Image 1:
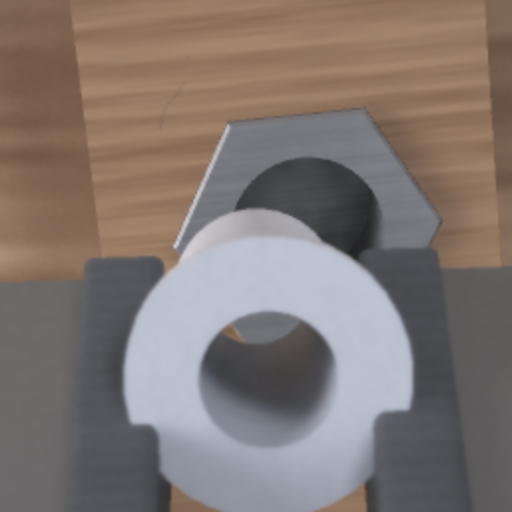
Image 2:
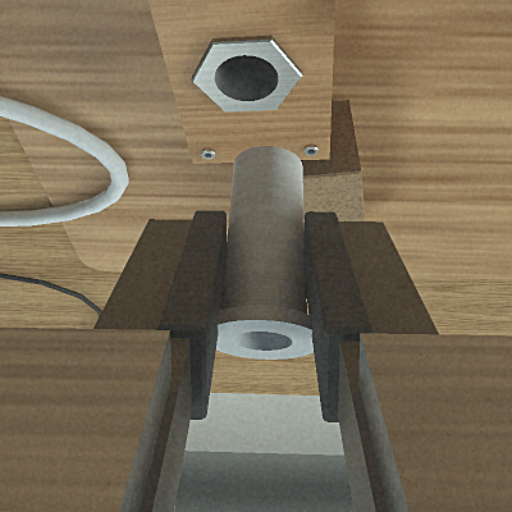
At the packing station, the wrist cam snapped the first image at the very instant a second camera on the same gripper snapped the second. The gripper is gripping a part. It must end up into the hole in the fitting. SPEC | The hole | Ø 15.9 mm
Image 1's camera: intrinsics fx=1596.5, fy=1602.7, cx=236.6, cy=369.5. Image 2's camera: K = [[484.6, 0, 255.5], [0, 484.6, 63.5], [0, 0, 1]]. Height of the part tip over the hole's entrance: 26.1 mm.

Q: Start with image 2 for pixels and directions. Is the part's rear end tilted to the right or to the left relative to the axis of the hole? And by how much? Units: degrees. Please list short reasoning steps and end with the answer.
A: Tip at [268, 166]
30 mm back along its center line: [263, 321]
If it were straight, that would be at [267, 319]
The difference has a component of 4.1 px to the left
At about 6.13 px/mm, that's 4.1 / 6.13 = 0.7 mm
Its rear end leans asin(0.7 / 30) = 1° that way, so its tip points to the right
Answer: Left, 1 degree
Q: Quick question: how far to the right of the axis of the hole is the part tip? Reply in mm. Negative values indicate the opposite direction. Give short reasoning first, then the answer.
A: Tip at [268, 166], hole at [246, 79]
Gap along the axis ≈ 26.1 mm
Pushed straight in, it lands at [268, 79]
Its miss has a component of 21.6 px to the right
Scale that way ≈ 4.03 px/mm
Offset = 21.6 / 4.03 = 5.4 mm
Answer: 5.4
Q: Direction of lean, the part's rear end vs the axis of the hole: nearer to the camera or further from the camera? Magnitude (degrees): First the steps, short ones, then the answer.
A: Tip at [268, 166]
30 mm back along its center line: [263, 321]
If it were straight, that would be at [267, 319]
The difference has a component of 2.2 px further from the camera
At about 2.36 px/mm, that's 2.2 / 2.36 = 0.9 mm
Its rear end leans asin(0.9 / 30) = 2° that way, so its tip points nearer to the camera
Answer: Further, 2 degrees
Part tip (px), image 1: [256, 291]
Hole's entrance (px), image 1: [307, 235]
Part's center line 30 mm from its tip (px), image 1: [267, 370]
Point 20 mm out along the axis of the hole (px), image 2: [243, 143]
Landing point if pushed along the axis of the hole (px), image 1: [255, 237]
